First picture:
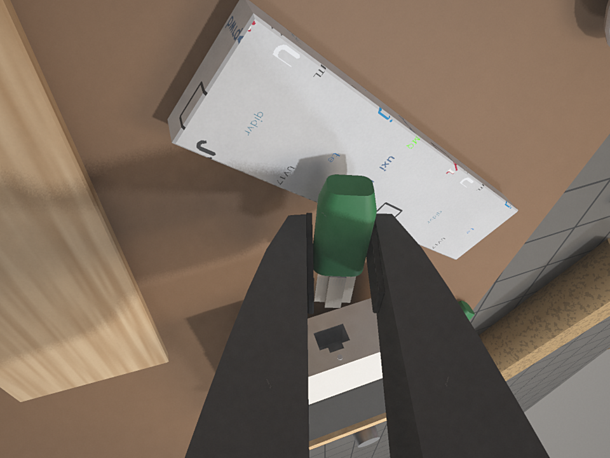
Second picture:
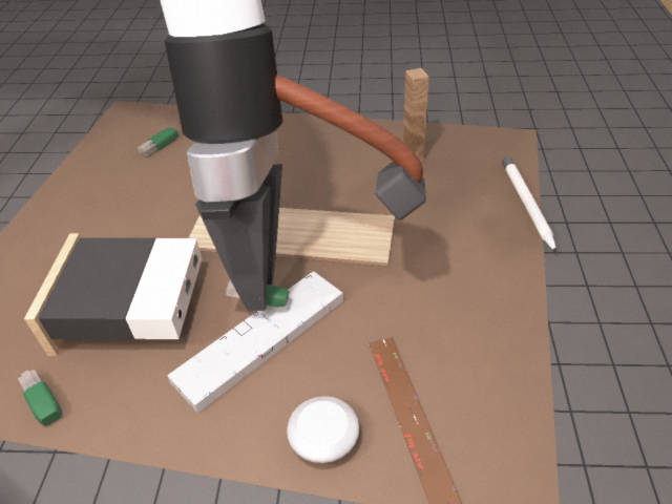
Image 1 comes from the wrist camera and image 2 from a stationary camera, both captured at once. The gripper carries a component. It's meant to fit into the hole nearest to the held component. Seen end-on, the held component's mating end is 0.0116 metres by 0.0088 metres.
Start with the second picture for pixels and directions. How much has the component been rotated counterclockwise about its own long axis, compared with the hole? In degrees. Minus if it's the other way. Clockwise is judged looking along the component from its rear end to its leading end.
-18

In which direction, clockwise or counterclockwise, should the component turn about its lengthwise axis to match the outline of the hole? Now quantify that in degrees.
Counterclockwise, 18°
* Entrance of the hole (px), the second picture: [188, 286]
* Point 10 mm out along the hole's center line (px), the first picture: [331, 324]

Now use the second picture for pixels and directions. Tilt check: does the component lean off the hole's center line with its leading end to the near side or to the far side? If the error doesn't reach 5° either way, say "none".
none

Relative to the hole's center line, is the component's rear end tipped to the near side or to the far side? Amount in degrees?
Near side, 1°
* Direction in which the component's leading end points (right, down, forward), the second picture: [-0.98, -0.17, 0.09]
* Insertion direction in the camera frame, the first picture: [0.04, 0.64, 0.77]
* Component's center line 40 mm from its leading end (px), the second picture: [281, 297]
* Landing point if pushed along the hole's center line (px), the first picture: [331, 334]
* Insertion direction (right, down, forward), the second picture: [-1.00, 0.00, 0.06]

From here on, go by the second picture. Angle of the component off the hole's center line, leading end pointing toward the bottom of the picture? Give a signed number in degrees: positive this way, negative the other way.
-10
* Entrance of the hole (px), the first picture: [331, 336]
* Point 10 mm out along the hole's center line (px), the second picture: [201, 286]
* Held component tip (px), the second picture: [228, 287]
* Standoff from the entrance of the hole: 30 mm
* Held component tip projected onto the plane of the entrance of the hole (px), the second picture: [188, 287]
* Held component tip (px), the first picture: [331, 294]
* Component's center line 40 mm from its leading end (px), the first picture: [348, 197]
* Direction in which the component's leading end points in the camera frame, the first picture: [-0.06, 0.74, 0.67]
